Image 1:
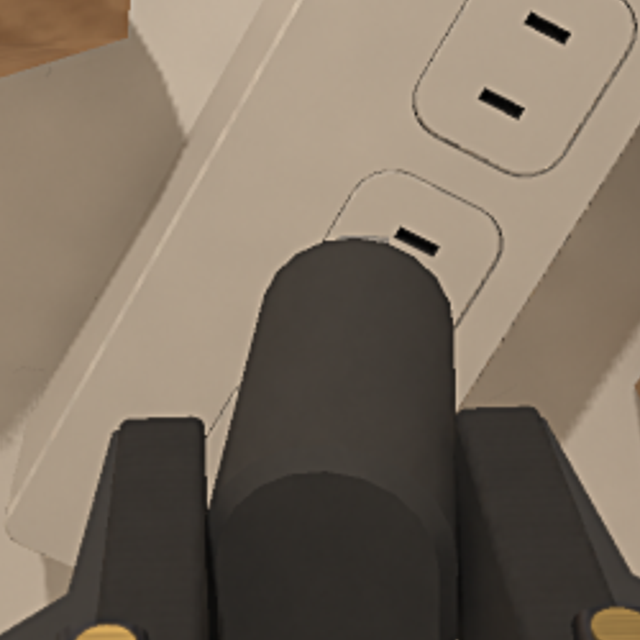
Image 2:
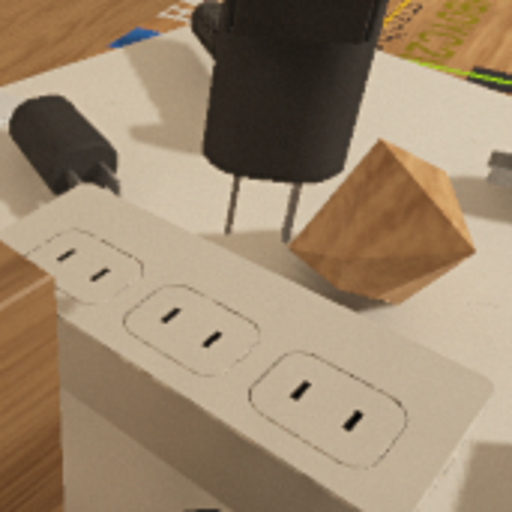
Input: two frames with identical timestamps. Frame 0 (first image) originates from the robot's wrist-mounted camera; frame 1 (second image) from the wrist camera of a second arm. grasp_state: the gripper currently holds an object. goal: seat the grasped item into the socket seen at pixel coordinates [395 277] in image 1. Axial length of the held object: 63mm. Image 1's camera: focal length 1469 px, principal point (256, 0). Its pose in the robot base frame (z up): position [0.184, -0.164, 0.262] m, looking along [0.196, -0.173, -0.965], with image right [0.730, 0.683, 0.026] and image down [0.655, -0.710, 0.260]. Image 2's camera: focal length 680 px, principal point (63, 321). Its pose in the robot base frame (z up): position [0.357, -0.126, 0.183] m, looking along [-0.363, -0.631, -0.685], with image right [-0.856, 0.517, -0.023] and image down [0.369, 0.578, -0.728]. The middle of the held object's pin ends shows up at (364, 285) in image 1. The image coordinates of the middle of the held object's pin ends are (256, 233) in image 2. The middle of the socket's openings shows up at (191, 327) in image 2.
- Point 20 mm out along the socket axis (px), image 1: (412, 343)
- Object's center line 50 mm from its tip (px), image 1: (337, 516)
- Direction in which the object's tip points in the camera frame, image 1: [0.12, -0.26, 0.96]
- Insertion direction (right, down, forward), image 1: [-0.03, -0.26, 0.97]
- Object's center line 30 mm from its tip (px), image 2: (282, 102)
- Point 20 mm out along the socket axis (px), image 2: (200, 264)
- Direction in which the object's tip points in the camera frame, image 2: [-0.02, 0.82, 0.57]
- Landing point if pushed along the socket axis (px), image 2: (239, 315)
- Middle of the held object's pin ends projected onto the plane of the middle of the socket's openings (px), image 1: (347, 207)
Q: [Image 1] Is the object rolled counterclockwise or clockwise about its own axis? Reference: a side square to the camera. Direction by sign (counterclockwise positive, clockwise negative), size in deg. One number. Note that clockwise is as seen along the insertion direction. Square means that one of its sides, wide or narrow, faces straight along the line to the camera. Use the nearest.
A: +6
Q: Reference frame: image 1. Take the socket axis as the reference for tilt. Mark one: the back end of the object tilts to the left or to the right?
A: left
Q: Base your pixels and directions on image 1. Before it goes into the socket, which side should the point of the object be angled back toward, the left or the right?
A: It should be angled back toward the left.
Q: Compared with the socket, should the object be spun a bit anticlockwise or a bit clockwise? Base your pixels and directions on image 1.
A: clockwise
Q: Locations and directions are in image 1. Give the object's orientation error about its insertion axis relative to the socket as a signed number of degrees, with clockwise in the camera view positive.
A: -30°
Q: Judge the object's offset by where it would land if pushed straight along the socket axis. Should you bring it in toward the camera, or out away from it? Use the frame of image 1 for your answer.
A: Out away from it
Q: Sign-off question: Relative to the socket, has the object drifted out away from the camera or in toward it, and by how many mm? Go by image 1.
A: In toward the camera, 13 mm
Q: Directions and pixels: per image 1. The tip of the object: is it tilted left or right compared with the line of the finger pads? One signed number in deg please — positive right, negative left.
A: +9
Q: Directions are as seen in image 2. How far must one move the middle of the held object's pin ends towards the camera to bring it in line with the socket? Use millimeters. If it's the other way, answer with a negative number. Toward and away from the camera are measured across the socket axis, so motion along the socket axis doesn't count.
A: +7
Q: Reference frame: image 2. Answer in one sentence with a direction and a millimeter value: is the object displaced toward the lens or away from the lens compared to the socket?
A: It is displaced 7 mm away from the lens.
